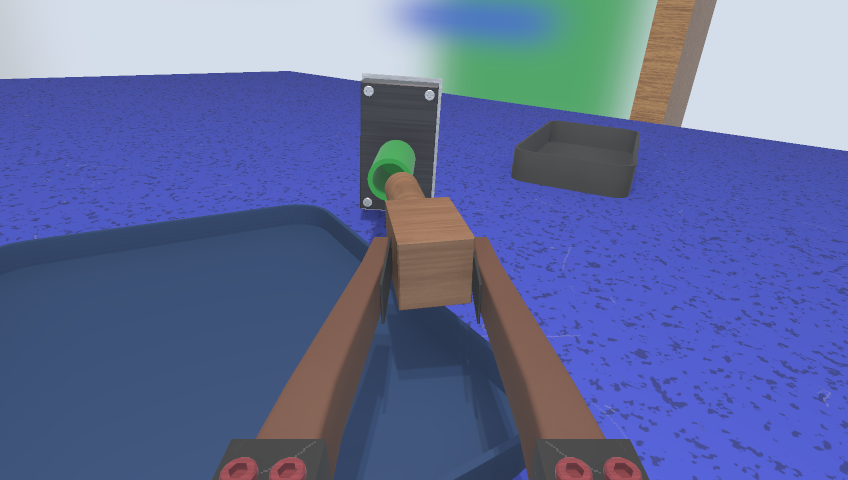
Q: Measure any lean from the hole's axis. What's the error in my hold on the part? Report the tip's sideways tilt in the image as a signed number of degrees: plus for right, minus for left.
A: -11°
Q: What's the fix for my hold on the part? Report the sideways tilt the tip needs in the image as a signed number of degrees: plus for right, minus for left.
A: 11°
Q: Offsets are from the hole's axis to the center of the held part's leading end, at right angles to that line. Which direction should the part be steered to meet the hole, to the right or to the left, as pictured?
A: It should be steered to the left.
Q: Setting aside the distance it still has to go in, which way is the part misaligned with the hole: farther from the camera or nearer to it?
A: Nearer
